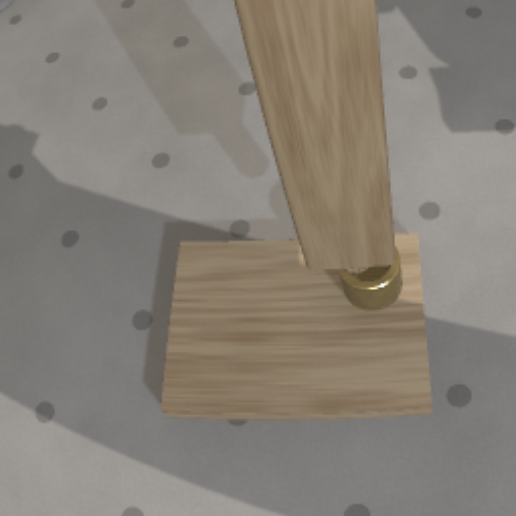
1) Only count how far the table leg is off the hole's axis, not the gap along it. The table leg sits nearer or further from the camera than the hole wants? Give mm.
Nearer, 3 mm.

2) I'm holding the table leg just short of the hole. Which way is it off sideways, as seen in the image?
Left.
